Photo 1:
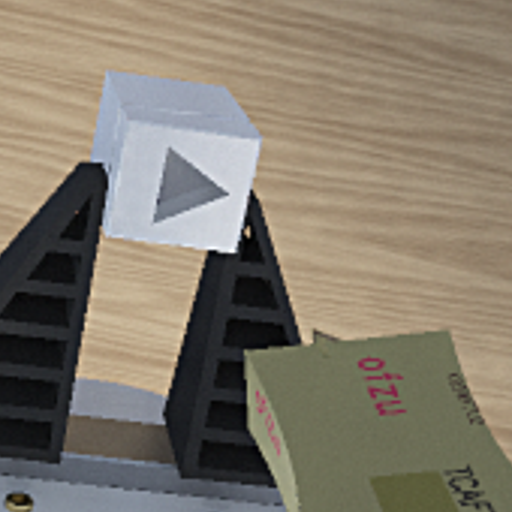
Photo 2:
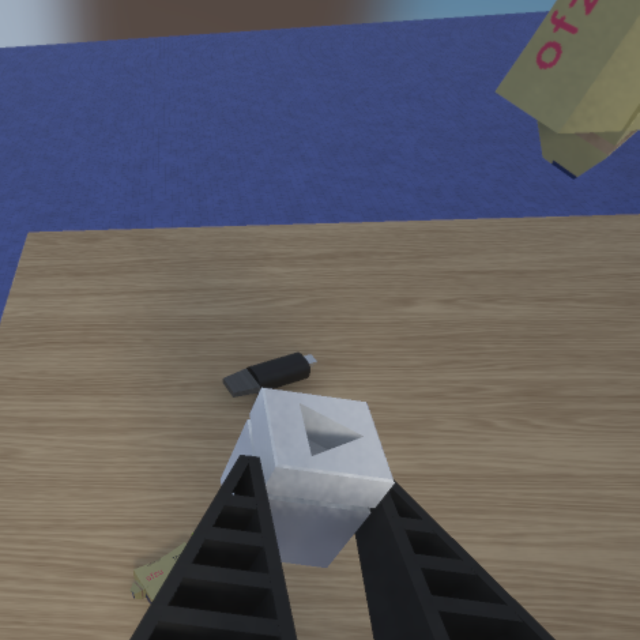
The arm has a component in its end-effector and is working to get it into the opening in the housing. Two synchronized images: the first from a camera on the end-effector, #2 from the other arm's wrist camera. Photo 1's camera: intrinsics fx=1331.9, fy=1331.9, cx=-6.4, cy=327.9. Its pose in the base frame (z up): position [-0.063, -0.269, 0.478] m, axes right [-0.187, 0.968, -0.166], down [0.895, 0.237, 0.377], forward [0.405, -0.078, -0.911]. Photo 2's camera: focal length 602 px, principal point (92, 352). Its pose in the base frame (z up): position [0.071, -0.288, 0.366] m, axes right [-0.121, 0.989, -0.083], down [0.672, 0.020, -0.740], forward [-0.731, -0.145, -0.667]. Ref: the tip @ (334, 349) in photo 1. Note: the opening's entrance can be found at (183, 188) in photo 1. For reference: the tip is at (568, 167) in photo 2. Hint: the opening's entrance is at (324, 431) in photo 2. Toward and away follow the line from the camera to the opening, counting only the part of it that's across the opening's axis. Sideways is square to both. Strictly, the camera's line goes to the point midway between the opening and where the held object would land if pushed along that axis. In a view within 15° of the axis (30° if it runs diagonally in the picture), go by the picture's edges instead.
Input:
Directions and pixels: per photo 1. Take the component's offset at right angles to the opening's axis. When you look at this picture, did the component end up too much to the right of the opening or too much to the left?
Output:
right
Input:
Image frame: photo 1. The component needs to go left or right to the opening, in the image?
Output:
Left
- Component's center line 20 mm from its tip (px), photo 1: (371, 439)
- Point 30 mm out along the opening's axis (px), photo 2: (400, 304)
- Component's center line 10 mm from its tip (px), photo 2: (625, 85)
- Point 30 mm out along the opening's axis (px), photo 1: (219, 260)
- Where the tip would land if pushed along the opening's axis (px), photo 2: (376, 440)
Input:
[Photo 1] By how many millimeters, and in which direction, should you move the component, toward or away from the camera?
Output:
6.5 mm toward the camera
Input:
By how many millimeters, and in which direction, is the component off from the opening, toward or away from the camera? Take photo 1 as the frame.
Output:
6.5 mm away from the camera
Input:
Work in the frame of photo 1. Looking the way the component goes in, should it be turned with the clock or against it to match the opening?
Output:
With it
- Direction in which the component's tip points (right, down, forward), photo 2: [-0.06, 0.69, 0.72]
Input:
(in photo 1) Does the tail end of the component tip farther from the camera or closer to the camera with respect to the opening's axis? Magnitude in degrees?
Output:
1° farther
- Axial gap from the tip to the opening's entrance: 53.8 mm
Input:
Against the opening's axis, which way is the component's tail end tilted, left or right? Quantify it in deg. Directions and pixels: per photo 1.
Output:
4° left
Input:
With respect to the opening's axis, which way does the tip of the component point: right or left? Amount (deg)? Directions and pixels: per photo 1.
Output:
4° right
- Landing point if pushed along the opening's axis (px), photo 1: (243, 199)
